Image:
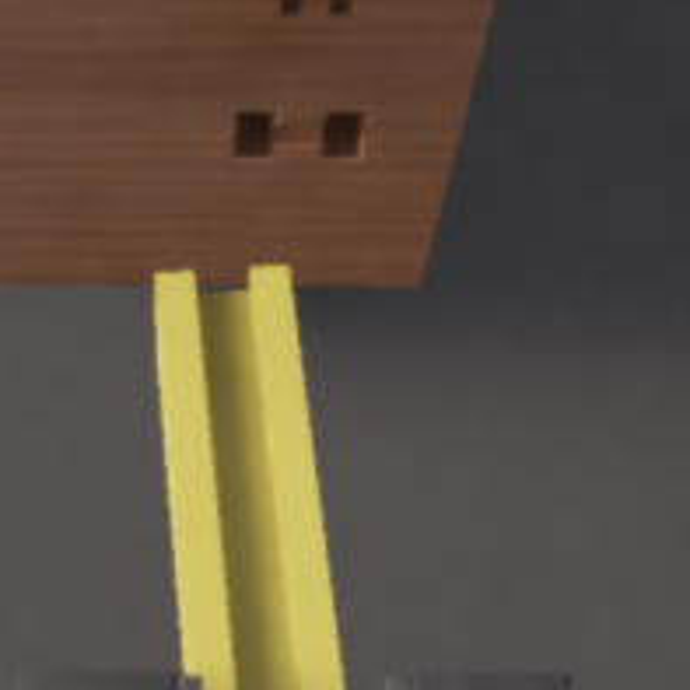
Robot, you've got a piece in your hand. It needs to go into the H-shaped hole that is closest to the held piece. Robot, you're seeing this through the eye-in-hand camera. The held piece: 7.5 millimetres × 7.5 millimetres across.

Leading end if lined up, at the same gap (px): (304, 321)
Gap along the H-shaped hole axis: 11.5 mm
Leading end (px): (221, 308)
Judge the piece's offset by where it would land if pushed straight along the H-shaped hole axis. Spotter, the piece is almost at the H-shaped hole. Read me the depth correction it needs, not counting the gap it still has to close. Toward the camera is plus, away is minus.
-2.5 mm
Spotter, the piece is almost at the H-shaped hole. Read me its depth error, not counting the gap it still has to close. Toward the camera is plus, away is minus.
+2.5 mm
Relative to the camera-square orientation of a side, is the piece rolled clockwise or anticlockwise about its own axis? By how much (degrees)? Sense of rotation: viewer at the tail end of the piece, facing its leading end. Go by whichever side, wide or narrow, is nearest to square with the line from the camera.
3.9° clockwise
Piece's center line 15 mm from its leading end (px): (246, 541)
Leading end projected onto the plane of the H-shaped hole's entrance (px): (219, 121)
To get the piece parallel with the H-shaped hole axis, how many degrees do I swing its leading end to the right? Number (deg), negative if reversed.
+4.9
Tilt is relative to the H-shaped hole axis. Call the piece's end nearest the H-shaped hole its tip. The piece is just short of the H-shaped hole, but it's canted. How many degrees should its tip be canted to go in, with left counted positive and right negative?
-4.9°
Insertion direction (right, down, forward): [0.01, -0.86, 0.50]
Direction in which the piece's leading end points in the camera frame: [-0.06, -0.67, 0.74]
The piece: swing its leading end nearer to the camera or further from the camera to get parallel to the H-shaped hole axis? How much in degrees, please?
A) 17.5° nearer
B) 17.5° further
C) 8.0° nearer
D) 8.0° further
A
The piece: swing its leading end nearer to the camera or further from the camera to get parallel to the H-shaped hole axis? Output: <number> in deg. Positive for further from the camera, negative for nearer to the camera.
-17.5
